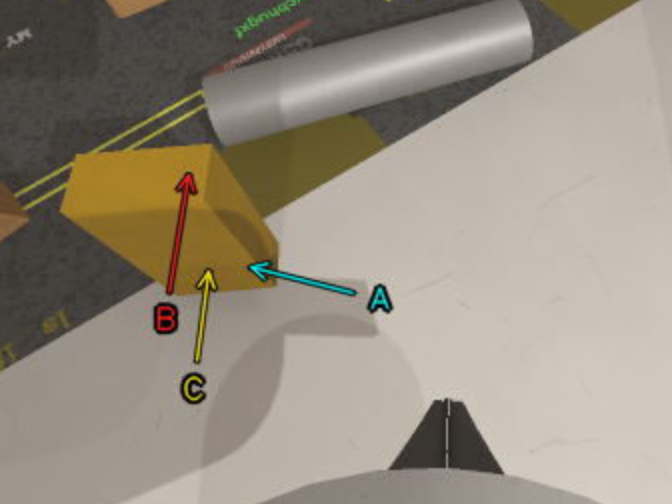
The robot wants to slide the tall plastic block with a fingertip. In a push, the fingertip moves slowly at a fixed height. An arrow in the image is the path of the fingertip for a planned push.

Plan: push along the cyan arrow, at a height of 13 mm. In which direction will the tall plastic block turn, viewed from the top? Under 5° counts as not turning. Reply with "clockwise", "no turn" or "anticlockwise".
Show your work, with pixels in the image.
The push goes from (353, 293) to (251, 267).
In the image, it goes mostly left.
The center of mass is at (191, 231). Projected to the push's height, it's at (220, 259).
The push's line passes through the center of mass.
Pushing left, through the center of mass, slides it with almost no turn.
Answer: no turn
